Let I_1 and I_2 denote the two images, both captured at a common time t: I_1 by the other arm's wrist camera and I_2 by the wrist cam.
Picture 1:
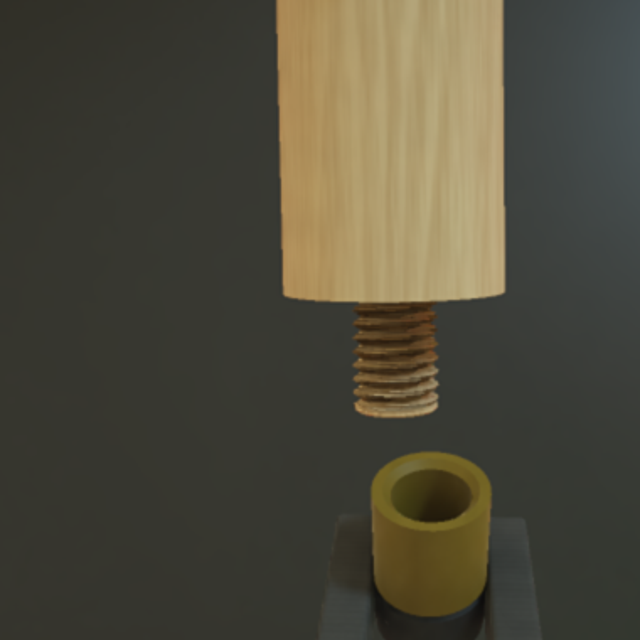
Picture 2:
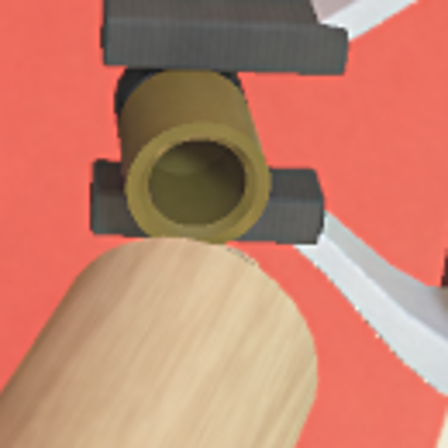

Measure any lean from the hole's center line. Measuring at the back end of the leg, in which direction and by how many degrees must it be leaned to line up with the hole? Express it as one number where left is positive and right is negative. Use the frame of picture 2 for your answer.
-21°

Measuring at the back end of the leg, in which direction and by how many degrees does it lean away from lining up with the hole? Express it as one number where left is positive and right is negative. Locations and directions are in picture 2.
+21°

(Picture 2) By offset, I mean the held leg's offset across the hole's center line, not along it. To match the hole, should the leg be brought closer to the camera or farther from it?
Closer
